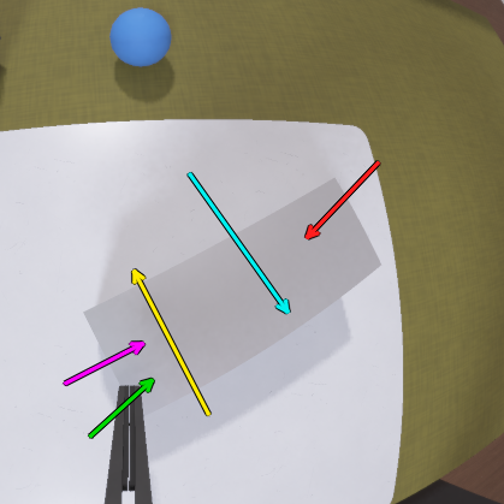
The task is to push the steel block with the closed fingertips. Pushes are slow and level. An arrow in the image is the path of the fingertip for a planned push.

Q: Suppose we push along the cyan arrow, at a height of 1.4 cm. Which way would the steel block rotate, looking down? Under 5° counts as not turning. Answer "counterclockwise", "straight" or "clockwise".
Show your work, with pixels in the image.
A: The push goes from [189, 174] to [287, 311].
In the image, it goes mostly down.
The center of mass is at [238, 293]. Projected to the push's height, it's at [232, 294].
The push's line passes right of the center of mass.
Pushing down, right of the center of mass, turns it clockwise.
Answer: clockwise
